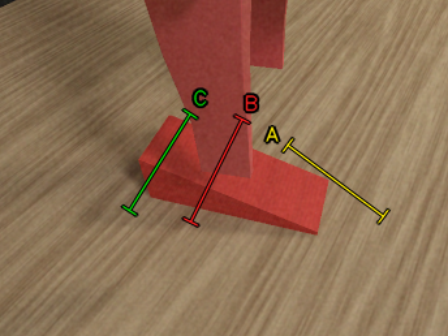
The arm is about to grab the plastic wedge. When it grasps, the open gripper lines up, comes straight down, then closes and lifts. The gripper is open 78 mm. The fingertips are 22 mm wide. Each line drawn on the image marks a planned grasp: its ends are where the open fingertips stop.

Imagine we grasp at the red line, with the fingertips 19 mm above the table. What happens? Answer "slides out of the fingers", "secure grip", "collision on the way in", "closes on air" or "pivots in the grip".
secure grip
